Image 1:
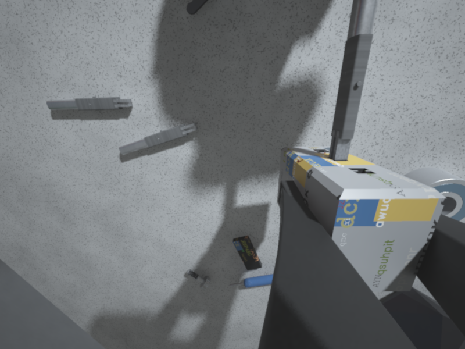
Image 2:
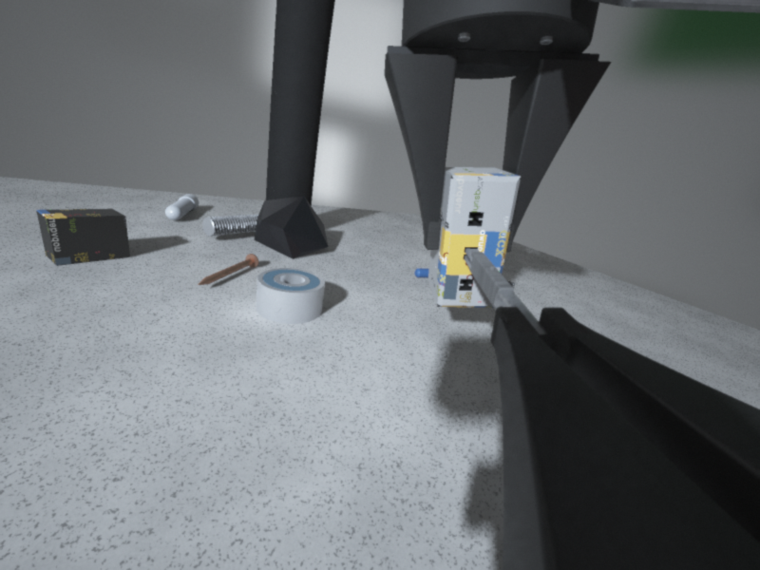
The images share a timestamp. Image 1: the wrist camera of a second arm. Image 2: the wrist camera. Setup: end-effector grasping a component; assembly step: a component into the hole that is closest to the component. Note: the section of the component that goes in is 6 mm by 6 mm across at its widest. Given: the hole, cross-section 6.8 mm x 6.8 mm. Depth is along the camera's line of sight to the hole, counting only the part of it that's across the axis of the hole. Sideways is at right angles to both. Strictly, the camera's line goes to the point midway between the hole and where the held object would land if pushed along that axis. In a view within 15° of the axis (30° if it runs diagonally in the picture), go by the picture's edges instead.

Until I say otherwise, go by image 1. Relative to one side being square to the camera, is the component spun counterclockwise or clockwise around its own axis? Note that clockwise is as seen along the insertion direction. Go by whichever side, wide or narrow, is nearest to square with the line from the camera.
Counterclockwise
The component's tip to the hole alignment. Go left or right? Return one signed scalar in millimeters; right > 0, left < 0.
+0.1
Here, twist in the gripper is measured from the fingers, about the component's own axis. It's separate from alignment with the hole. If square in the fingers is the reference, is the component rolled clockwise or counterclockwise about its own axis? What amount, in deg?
0.0°
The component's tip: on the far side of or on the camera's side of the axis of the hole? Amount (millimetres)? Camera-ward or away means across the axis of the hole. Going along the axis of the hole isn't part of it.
0.1 mm to the far side
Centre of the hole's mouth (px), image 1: (337, 159)
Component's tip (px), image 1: (337, 158)
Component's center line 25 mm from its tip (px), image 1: (347, 102)
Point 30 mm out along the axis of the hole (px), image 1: (350, 90)
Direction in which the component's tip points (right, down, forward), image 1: [0.01, 0.94, 0.33]
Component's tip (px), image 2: (470, 254)
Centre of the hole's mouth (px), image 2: (470, 253)
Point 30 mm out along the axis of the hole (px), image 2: (488, 277)
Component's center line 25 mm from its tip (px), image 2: (485, 273)
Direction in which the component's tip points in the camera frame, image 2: [-0.01, -0.43, 0.90]
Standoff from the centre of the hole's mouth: 0.2 mm
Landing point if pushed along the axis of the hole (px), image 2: (470, 253)
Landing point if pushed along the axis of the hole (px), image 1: (337, 158)
